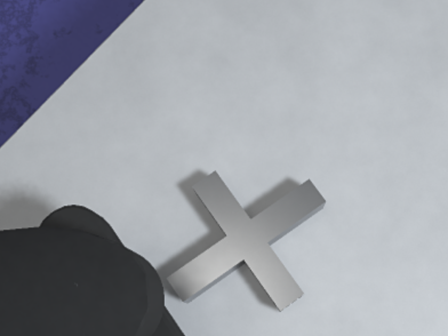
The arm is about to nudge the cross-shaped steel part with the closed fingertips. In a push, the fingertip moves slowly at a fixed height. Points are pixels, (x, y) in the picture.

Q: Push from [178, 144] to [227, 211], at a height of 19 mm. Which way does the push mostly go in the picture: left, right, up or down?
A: down

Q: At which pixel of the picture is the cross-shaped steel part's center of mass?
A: [247, 241]

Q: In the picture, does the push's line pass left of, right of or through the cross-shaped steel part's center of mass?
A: Through it

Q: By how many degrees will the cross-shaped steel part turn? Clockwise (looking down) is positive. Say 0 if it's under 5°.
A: 0
